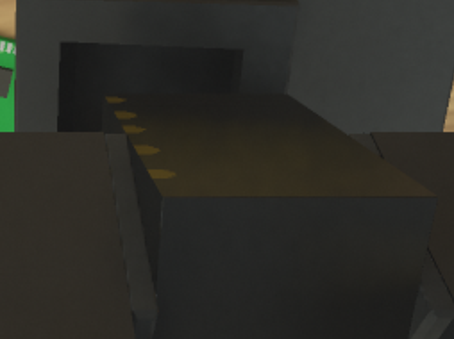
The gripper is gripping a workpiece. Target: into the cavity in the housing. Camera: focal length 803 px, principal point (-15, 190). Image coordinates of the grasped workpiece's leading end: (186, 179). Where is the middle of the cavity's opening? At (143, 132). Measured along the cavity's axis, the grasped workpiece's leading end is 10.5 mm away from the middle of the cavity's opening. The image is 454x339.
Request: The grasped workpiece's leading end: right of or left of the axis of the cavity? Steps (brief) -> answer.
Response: Leading end at (186, 179), cavity at (143, 132)
Gap along the axis ≈ 10.5 mm
Pushed straight in, it lands at (187, 152)
Its miss has a component of 46.4 px right
Scale that way ≈ 7.89 px/mm
Offset = 46.4 / 7.89 = 5.9 mm
=> Right

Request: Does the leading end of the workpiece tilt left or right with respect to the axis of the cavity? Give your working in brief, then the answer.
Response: Leading end at (186, 179)
30 mm back along its center line: (272, 302)
If it were straight, that would be at (183, 297)
The difference has a component of 89.7 px right
At about 12.57 px/mm, that's 89.7 / 12.57 = 7.1 mm
Its tail end leans asin(7.1 / 30) = 14° that way, so its leading end points left
=> Left

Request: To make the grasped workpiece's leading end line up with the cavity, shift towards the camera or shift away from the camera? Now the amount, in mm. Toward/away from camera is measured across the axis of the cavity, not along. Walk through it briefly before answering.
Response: Leading end at (186, 179), cavity at (143, 132)
Gap along the axis ≈ 10.5 mm
Pushed straight in, it lands at (187, 152)
Its miss has a component of 16.1 px away from the camera
Scale that way ≈ 7.4 px/mm
Offset = 16.1 / 7.4 = 2.2 mm
=> Towards, 2.2 mm

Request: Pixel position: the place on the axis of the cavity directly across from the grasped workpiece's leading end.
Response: (138, 156)
